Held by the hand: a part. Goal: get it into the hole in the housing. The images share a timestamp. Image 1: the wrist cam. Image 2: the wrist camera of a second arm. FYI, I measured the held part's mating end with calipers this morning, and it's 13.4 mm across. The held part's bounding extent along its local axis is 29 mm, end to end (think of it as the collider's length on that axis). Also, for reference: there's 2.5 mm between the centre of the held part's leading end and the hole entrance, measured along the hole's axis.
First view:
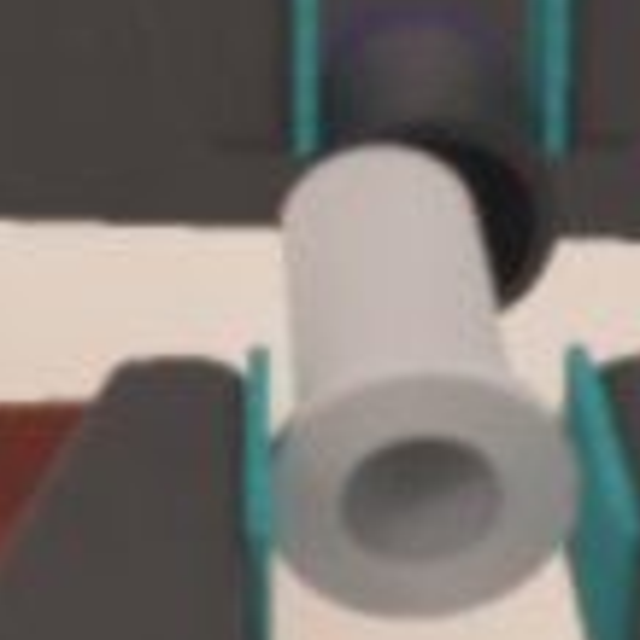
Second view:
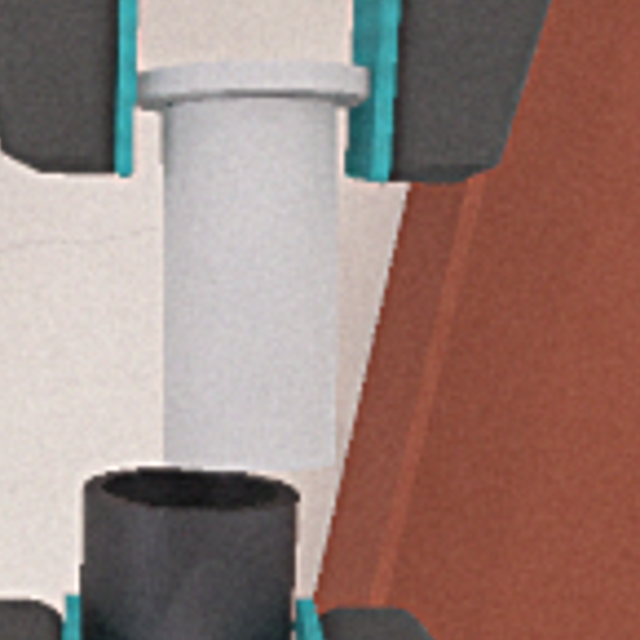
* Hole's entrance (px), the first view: (437, 228)
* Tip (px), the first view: (377, 231)
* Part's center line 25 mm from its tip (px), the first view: (414, 455)
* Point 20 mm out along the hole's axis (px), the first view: (464, 371)
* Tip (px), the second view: (248, 461)
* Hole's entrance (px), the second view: (190, 488)
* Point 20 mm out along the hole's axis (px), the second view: (200, 231)
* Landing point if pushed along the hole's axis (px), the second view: (247, 493)
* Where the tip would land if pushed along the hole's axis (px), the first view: (375, 215)

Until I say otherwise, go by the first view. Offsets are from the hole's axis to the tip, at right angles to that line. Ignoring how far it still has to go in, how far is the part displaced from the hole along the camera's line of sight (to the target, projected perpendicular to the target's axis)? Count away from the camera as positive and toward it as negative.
-1.7 mm

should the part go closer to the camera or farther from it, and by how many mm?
farther from the camera, 1.7 mm

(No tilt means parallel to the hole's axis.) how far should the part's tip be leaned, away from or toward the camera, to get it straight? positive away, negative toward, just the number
+5.8°

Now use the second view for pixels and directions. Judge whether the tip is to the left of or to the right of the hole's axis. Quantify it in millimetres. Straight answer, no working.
Right, 4.5 mm
